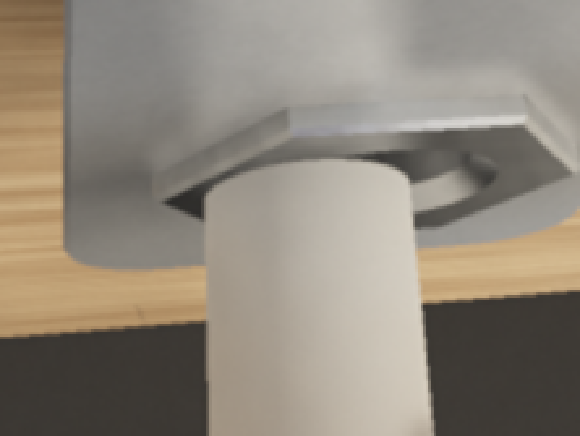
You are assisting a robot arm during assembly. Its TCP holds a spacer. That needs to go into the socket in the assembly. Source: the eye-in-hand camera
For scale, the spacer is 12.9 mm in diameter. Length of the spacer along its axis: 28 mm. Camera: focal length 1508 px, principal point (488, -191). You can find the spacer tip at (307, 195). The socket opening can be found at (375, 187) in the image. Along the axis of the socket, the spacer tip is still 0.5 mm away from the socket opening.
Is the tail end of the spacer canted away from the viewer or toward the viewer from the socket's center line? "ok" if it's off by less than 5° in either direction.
ok

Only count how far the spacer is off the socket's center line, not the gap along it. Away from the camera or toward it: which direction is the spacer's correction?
Away from the camera.

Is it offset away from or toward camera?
Toward
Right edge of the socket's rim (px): (475, 176)
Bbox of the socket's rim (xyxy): [273, 157, 474, 215]
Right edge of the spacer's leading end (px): (409, 184)
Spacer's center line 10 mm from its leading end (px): (317, 357)
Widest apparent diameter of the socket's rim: 202 px
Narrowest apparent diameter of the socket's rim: 53 px
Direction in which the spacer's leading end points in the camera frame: [-0.12, -0.84, 0.52]
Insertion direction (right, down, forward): [-0.13, -0.87, 0.47]
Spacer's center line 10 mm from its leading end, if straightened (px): (320, 359)
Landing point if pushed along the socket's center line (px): (307, 187)
